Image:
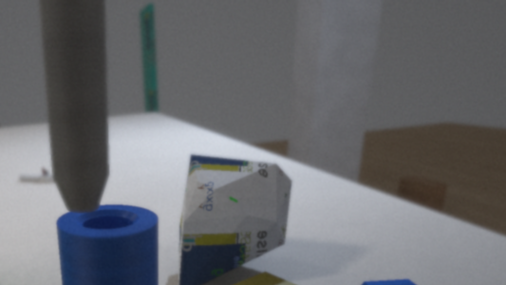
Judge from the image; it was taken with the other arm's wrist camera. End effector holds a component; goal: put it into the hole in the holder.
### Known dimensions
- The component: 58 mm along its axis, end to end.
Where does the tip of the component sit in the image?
[82, 207]

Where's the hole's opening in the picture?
[107, 218]

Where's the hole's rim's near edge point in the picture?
[108, 227]

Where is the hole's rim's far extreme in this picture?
[106, 211]

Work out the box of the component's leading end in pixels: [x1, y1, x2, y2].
[66, 202, 98, 212]

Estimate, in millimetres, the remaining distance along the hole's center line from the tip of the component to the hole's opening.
3.4 mm

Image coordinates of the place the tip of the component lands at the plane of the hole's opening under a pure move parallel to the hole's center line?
[84, 233]

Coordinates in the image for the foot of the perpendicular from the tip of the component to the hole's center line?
[106, 194]

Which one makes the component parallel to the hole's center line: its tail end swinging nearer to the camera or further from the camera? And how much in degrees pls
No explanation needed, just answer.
0.9° further

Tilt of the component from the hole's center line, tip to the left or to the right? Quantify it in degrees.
1.1° left

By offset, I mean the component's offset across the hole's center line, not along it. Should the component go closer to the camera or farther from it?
Farther
